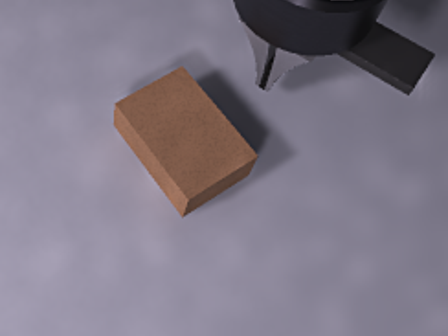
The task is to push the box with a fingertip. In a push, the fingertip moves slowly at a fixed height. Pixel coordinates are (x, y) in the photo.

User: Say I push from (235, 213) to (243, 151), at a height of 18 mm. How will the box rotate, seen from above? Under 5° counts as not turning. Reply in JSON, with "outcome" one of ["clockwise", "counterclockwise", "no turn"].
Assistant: {"outcome": "counterclockwise"}
